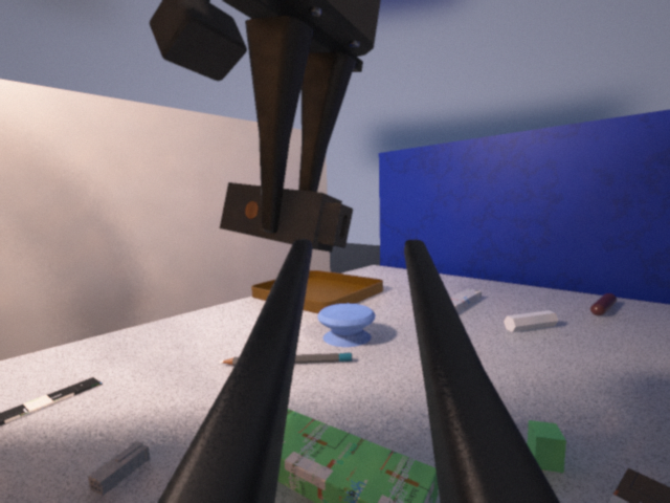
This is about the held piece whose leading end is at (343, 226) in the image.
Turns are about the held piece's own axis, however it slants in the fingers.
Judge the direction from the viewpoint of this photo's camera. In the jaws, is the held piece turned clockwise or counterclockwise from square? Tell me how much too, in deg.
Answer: clockwise, 13°
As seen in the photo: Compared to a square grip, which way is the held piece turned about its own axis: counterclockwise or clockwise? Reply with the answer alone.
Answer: clockwise
